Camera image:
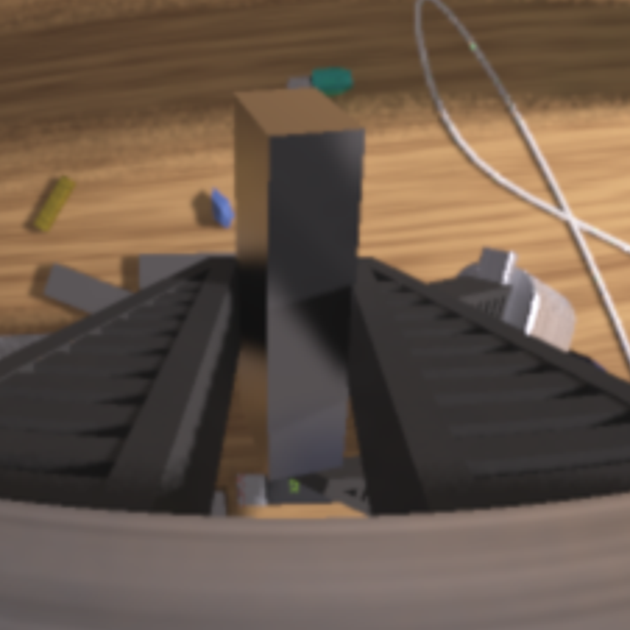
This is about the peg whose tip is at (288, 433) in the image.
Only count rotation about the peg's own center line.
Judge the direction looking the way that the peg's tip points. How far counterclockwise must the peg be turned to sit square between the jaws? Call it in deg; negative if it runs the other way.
-16
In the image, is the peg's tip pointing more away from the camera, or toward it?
away
